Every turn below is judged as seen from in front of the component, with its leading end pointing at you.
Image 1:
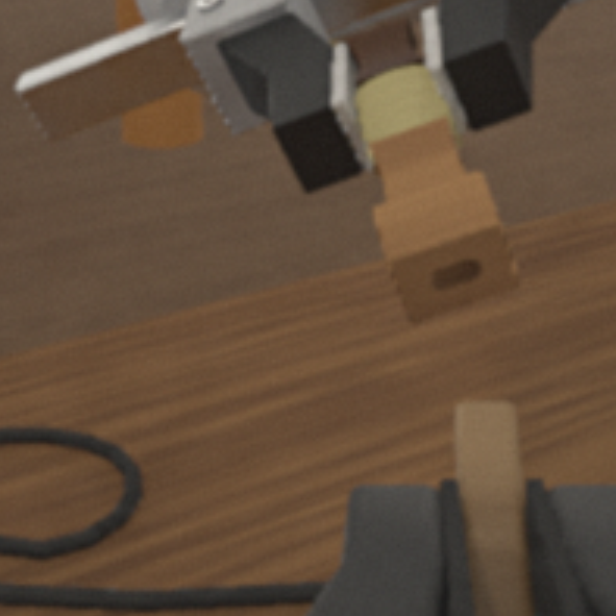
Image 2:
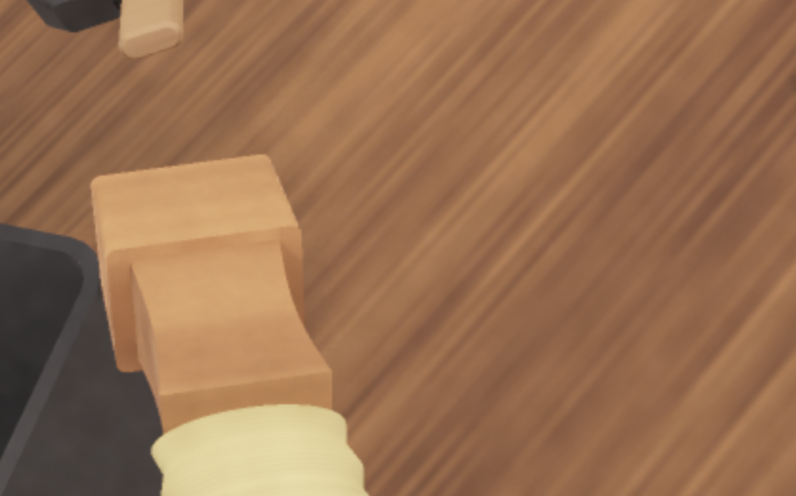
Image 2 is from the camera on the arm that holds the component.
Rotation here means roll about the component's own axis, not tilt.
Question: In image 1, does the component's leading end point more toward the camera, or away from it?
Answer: Toward
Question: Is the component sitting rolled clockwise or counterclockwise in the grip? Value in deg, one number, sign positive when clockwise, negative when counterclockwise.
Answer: 5
